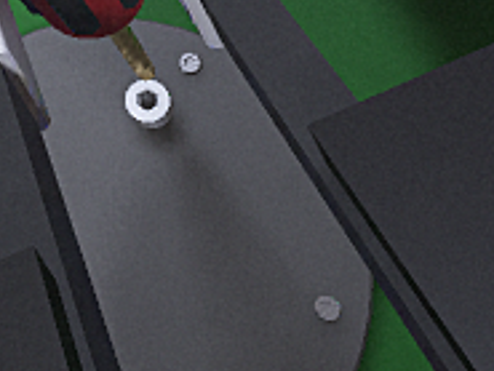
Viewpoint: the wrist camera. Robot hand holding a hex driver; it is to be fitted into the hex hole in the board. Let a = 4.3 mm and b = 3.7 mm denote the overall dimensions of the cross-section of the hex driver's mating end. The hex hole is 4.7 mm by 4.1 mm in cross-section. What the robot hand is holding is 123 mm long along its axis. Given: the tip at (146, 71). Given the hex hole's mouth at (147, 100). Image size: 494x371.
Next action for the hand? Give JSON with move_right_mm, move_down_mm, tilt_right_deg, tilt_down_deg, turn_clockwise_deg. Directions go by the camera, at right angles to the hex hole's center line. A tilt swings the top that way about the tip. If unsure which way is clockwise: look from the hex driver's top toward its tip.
{"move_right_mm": -2.0, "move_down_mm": 3.2, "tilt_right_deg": -1, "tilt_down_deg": -4, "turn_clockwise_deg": 0}
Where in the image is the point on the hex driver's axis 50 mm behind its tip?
(107, 13)
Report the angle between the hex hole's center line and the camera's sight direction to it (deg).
16 deg
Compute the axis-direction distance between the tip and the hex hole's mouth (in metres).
0.0114 m
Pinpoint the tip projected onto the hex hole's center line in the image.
(138, 87)
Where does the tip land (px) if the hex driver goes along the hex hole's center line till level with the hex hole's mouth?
(154, 85)
